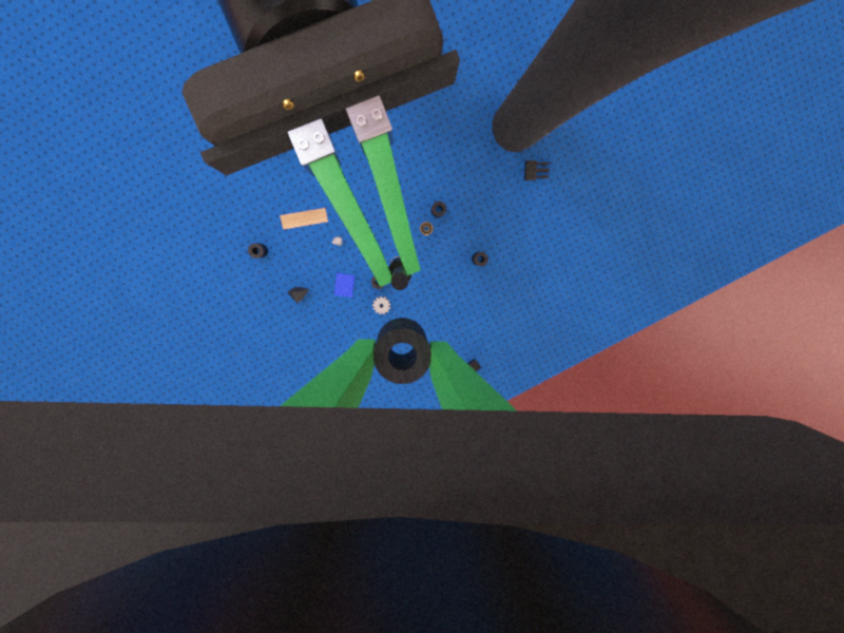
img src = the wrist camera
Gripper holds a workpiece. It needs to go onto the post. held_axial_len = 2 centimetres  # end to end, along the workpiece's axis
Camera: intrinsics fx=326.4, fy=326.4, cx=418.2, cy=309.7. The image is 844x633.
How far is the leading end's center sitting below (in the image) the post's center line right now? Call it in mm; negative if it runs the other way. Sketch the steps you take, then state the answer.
Leading end at x=401, y=342, post at x=399, y=281
Gap along the axis ≈ 0.2 mm
Pushed straight on, it lands at x=401, y=342
Its miss has a component of 60.4 px down in the image
Scale that way ≈ 2.24 px/mm
Offset = 60.4 / 2.24 = 27.0 mm
So: 27.0
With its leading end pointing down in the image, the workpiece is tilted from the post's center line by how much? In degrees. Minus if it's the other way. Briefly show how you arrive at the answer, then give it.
Leading end at x=401, y=342
20 mm back along its center line: x=402, y=356
If it were straight, that would be at x=402, y=356
The difference has a component of 0.0 px up in the image
At about 2.48 px/mm, that's 0.0 / 2.48 = 0.0 mm
Its back end leans asin(0.0 / 20) = 0° that way
So: 0
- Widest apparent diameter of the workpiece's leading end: 50 px
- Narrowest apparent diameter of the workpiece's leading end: 48 px
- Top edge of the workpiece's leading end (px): x=401, y=317
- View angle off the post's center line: 6°
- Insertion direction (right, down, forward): [-0.06, -0.19, 0.98]
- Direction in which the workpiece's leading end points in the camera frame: [-0.06, -0.19, 0.98]
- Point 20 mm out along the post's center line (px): x=400, y=286
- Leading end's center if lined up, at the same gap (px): x=399, y=281
